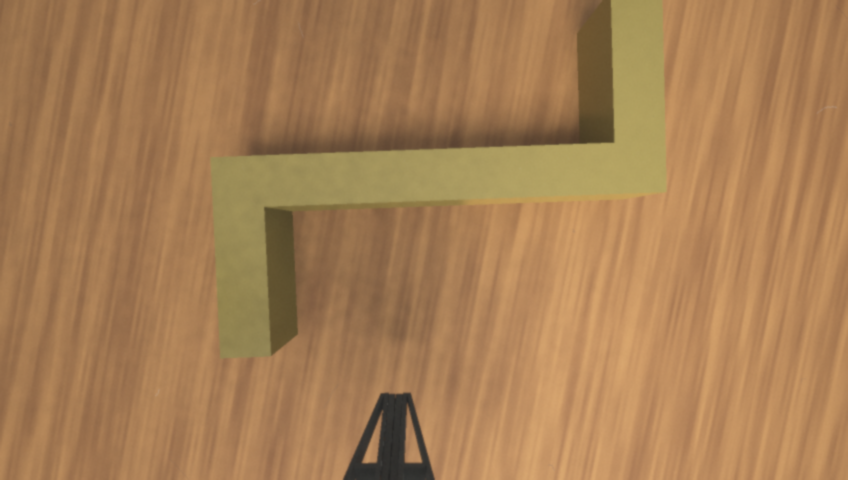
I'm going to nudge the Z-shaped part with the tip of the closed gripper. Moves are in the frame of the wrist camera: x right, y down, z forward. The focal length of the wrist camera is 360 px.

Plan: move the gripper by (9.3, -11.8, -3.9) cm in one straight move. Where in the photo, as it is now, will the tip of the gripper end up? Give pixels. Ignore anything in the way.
(750, 0)

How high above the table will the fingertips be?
5.7 cm

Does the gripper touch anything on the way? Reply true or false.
false

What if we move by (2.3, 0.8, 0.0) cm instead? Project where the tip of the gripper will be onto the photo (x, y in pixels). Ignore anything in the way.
(460, 419)

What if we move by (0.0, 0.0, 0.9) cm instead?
(397, 387)
